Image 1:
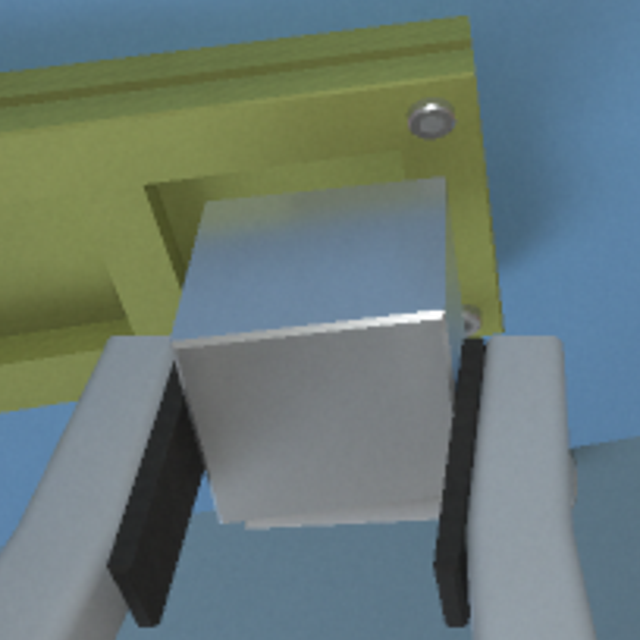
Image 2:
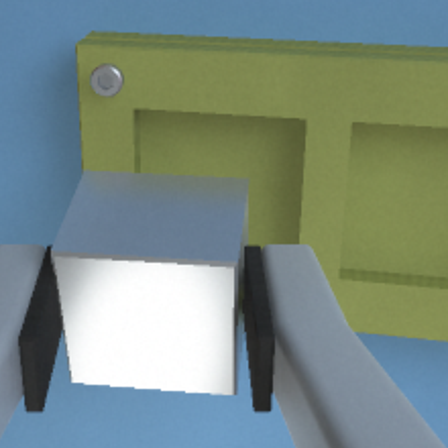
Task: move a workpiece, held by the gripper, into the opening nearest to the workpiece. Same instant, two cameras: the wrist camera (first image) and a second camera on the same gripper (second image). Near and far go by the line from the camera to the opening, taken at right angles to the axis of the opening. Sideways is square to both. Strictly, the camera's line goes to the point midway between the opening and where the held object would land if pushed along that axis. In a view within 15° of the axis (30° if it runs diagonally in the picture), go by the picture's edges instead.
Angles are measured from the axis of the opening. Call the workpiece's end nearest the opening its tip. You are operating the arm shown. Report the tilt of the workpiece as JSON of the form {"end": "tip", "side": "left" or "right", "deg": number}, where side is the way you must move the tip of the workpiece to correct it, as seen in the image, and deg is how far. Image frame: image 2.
{"end": "tip", "side": "right", "deg": 6.4}
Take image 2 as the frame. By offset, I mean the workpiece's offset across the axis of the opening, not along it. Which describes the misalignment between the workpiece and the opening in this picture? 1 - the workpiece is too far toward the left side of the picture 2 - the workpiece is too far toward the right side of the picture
1
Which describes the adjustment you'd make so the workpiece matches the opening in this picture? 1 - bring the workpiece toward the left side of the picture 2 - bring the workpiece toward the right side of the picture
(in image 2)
2
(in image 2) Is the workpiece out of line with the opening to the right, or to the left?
left
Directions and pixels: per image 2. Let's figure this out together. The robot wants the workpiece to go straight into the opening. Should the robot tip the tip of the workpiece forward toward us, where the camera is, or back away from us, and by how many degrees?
Back away from us, 8.9 degrees.
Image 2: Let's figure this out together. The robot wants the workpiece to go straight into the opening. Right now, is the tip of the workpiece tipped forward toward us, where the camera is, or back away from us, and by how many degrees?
Forward toward us, 8.9 degrees.
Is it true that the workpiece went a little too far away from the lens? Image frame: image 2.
Yes
